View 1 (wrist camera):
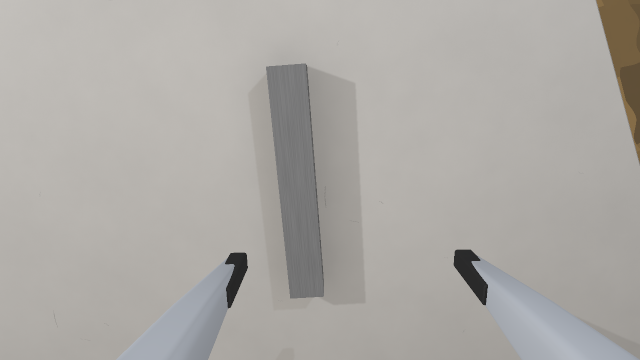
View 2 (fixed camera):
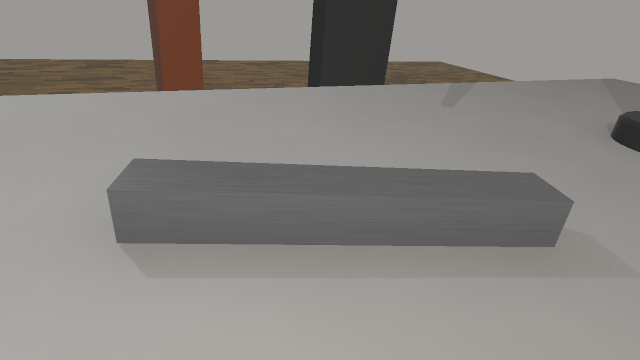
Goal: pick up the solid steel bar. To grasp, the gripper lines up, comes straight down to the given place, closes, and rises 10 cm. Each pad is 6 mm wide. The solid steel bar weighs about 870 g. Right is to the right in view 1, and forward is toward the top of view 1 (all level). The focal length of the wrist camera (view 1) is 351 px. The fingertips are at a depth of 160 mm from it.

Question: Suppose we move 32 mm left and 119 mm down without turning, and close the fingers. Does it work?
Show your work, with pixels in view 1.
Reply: Open fingertips: [238, 190] and [358, 188]
Their height above the table: 9 mm
Way in: clear.
The fingers overlap it by 13 mm from their tips.
Width at the pads: 27 mm
Once gripped, the pads press on it head-on.
Weight: about 870 g
Center of mass: [298, 186], 3 mm horizontally from the middle of where it's gripped
The pads can hold that.
Answer: Yes.
